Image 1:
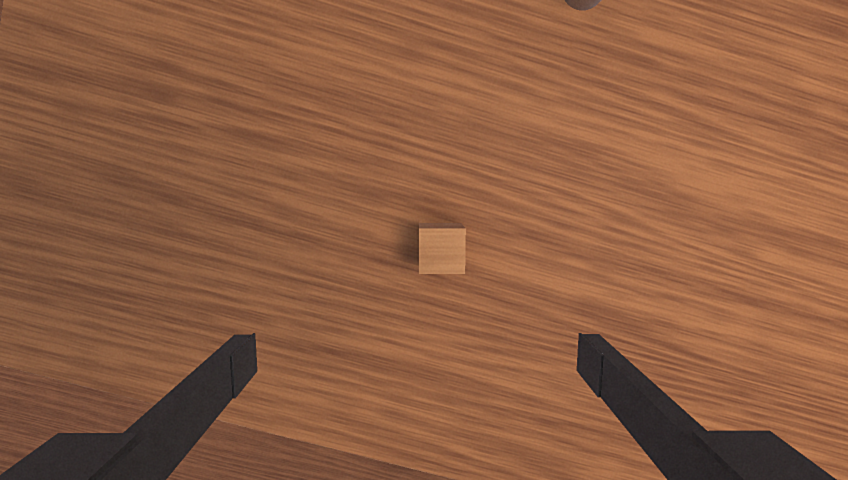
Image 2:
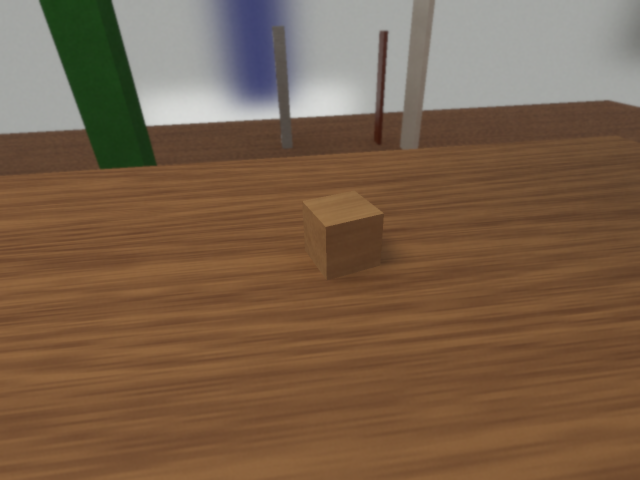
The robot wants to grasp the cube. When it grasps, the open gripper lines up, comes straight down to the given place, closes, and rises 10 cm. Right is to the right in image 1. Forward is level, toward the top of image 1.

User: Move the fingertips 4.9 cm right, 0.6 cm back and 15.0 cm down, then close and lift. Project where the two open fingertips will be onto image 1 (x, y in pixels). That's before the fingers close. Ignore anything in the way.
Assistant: (414, 269) and (571, 269)

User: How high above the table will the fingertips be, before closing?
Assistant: 0.6 cm

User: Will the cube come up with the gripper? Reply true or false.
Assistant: false
